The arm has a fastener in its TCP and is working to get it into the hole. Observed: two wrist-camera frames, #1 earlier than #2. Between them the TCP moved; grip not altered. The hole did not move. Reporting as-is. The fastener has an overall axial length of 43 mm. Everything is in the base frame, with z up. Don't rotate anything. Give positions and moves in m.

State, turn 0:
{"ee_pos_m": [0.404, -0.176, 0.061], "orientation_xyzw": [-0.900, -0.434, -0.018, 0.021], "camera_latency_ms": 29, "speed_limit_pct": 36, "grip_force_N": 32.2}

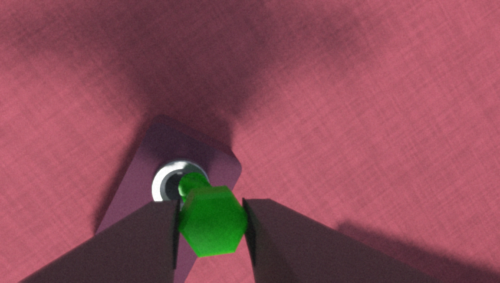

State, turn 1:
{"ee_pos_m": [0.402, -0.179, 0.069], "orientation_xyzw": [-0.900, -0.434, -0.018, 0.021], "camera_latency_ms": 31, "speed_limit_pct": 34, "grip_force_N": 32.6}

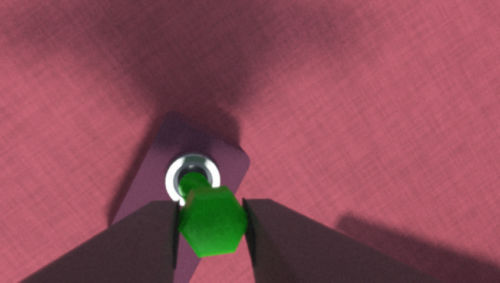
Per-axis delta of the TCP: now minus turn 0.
[-0.002, -0.003, 0.008]

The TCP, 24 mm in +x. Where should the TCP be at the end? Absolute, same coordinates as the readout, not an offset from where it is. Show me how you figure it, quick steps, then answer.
Now at [0.402, -0.179, 0.069]
Move by [0.024, 0.000, 0.000]
x: 0.402 + 0.024 = 0.426
y: -0.179 + 0.000 = -0.179
z: 0.069 + 0.000 = 0.069
So: [0.426, -0.179, 0.069]
